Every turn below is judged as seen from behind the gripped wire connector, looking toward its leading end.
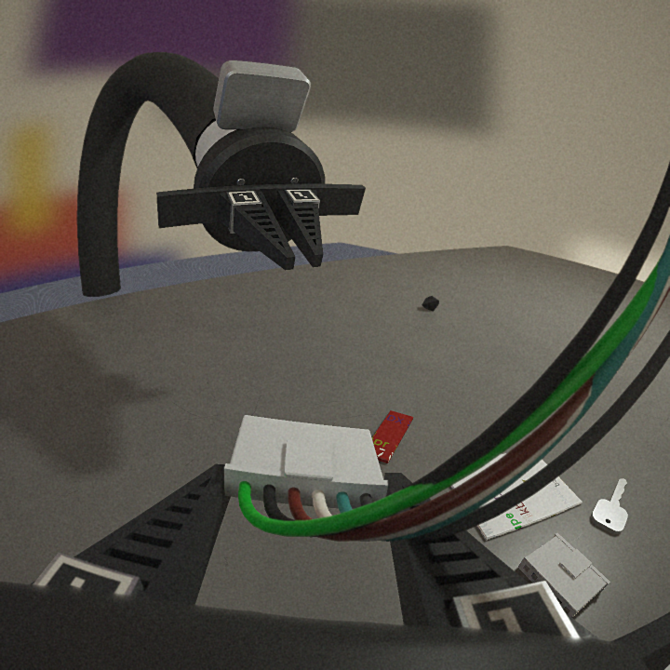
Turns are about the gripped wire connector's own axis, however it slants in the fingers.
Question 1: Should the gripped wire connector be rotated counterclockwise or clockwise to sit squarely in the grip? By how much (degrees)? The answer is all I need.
Counterclockwise, 7.0°
